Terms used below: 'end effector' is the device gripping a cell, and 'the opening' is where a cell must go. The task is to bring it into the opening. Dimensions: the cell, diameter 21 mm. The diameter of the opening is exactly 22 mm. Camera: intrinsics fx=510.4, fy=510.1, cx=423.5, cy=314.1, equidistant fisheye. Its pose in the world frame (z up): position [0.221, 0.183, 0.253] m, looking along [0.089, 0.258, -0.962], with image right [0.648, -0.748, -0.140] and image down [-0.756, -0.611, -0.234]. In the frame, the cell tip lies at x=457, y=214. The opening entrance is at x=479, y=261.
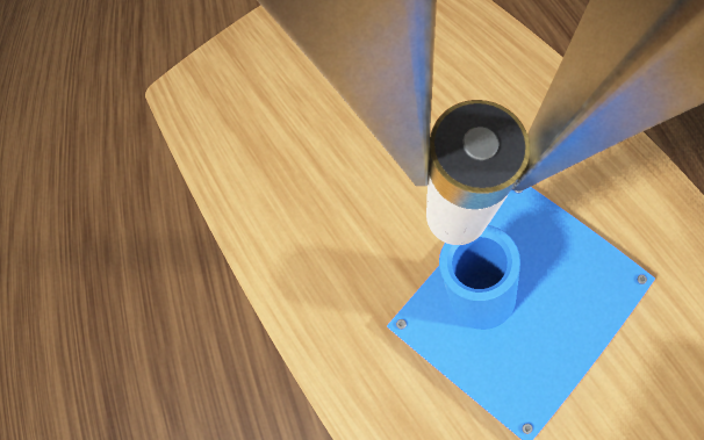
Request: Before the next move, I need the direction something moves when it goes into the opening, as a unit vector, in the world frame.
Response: [0.00, 0.00, -1.00]
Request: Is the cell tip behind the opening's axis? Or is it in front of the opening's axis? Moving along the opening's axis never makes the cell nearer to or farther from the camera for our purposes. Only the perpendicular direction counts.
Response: Behind
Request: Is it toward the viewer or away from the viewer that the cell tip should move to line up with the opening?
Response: Toward
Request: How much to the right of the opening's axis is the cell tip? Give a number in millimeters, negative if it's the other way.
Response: -5
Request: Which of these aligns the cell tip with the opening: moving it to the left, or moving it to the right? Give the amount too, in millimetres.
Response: 5 mm right
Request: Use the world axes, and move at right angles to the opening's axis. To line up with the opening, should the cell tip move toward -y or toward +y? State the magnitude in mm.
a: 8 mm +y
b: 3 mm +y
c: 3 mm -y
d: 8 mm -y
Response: d
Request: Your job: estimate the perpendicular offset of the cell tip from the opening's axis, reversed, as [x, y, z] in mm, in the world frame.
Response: [-0.3, -8.3, 0.0]
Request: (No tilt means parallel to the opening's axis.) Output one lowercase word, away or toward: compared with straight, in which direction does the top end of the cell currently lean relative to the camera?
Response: toward
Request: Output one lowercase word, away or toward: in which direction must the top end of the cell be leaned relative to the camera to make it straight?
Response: away
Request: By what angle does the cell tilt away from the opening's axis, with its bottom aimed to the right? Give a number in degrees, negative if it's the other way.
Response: -7
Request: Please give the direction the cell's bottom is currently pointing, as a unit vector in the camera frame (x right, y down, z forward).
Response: [0.00, 0.02, 1.00]
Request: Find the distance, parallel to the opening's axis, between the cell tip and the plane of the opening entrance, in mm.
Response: 32 mm
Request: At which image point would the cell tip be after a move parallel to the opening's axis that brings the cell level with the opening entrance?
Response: x=463, y=248
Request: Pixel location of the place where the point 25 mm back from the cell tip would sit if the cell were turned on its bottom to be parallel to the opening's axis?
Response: x=450, y=179
